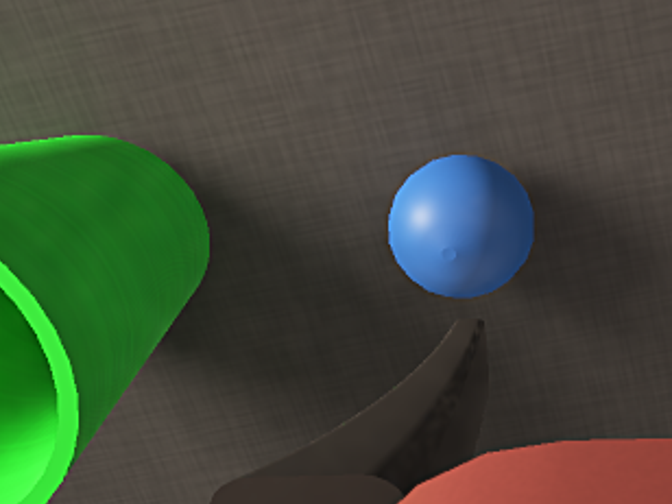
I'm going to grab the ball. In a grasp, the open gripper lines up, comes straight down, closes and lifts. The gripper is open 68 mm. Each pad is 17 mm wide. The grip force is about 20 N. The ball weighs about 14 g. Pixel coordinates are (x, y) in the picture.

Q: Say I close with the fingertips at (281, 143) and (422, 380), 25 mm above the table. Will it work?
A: No
